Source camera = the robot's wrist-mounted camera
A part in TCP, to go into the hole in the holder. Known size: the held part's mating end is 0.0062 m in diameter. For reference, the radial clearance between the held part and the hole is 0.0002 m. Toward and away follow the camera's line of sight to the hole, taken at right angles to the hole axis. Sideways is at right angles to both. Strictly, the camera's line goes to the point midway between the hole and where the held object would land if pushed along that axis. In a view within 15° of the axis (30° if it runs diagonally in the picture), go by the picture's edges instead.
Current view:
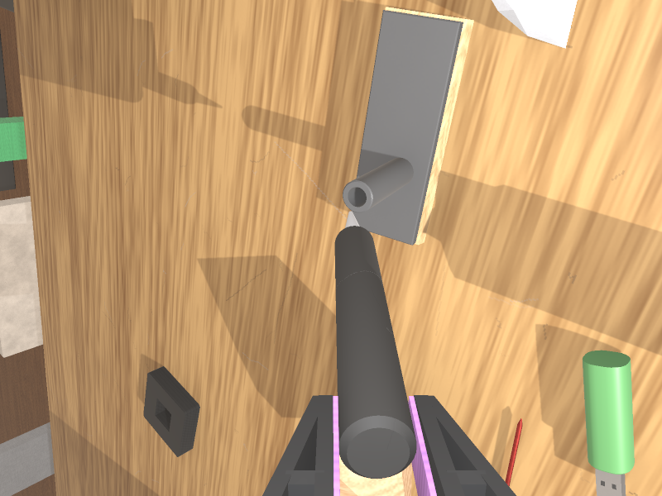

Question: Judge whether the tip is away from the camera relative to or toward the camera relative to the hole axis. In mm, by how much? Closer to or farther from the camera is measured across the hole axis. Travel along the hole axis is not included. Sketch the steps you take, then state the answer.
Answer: Tip at x=350, y=213, hole at x=357, y=197
Gap along the axis ≈ 16.6 mm
Pushed straight in, it lands at x=373, y=199
Its miss has a component of 12.7 px toward the camera
Scale that way ≈ 2.79 px/mm
Offset = 12.7 / 2.79 = 4.6 mm
=> 4.6 mm toward
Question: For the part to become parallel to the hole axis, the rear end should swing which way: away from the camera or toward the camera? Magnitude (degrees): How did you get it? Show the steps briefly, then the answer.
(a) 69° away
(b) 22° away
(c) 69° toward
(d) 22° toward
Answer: Tip at x=350, y=213
50 mm back along its center line: x=358, y=284
If it were straight, that would be at x=252, y=275
The difference has a component of 70.2 px toward the camera
At about 3.77 px/mm, that's 70.2 / 3.77 = 18.6 mm
Its rear end leans asin(18.6 / 50) = 22° that way, so its tip points away from the camera
=> b
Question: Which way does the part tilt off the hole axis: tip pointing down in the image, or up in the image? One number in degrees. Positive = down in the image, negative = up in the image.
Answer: -15
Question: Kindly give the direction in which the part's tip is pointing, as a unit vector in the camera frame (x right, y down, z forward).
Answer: [0.00, -0.35, 0.94]
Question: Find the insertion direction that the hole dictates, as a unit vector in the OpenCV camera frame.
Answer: [0.45, -0.32, 0.83]
